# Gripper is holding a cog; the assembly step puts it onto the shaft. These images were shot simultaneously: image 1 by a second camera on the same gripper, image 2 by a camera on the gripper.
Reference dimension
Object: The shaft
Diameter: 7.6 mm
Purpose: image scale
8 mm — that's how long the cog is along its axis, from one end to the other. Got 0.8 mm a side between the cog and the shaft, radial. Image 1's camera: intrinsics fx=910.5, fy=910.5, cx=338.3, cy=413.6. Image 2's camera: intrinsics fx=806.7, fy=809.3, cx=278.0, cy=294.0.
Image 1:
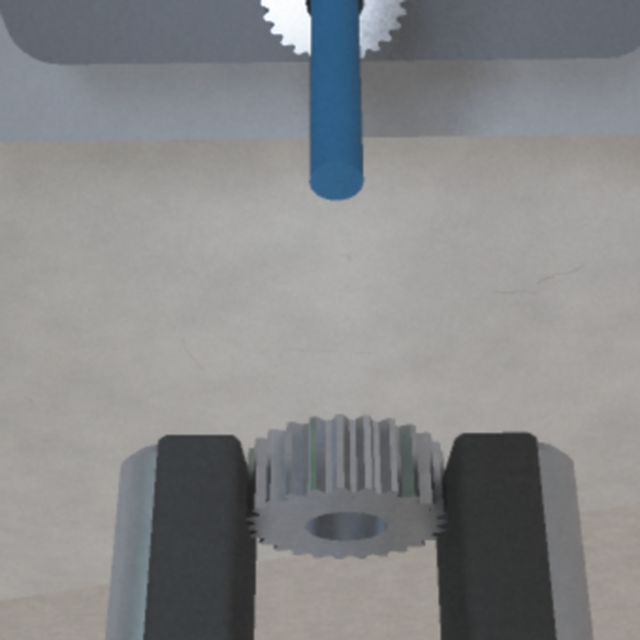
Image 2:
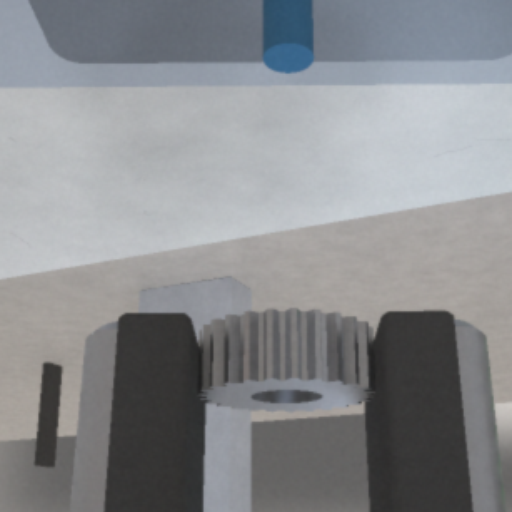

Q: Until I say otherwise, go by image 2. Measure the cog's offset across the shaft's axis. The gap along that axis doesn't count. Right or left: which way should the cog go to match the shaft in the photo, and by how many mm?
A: Right, 0.7 mm
